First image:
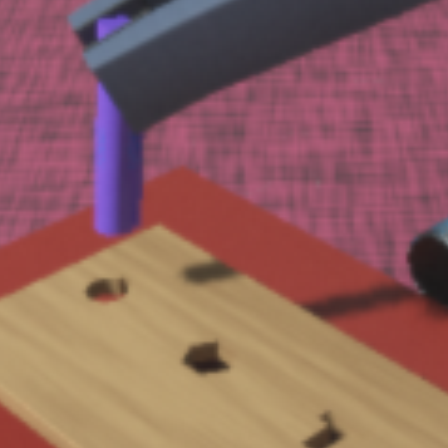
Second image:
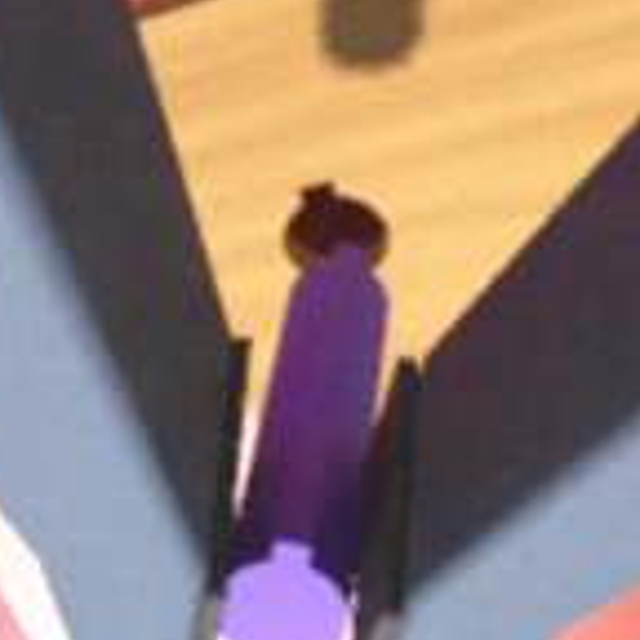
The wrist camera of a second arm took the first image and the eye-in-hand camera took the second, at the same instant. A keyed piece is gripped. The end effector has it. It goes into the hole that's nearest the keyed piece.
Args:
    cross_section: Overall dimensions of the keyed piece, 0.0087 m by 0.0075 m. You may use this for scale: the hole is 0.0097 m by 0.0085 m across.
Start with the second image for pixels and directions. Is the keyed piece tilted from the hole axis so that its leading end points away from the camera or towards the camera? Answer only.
Away
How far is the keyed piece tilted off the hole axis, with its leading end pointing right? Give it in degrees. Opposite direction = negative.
+4
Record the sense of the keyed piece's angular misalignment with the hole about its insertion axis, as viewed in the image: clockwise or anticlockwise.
clockwise
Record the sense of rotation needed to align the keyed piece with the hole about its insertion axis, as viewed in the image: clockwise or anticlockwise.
anticlockwise
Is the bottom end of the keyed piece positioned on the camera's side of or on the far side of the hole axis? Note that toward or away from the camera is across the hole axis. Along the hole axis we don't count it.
Camera's side
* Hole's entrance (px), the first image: (106, 290)
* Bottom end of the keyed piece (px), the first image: (115, 227)
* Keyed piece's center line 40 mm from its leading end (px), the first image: (119, 25)
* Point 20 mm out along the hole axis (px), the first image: (98, 203)
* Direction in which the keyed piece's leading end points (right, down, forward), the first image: [-0.09, 0.89, 0.45]
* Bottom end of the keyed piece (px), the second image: (338, 304)
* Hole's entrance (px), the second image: (336, 239)
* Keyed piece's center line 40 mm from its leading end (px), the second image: (282, 612)
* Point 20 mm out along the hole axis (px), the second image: (335, 381)
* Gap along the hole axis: 14 mm
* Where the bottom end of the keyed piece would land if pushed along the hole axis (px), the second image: (339, 210)
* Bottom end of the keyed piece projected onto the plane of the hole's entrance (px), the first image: (120, 287)
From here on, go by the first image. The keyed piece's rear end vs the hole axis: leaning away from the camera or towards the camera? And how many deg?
Away, 6°
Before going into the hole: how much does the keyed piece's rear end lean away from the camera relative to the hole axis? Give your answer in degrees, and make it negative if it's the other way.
+6
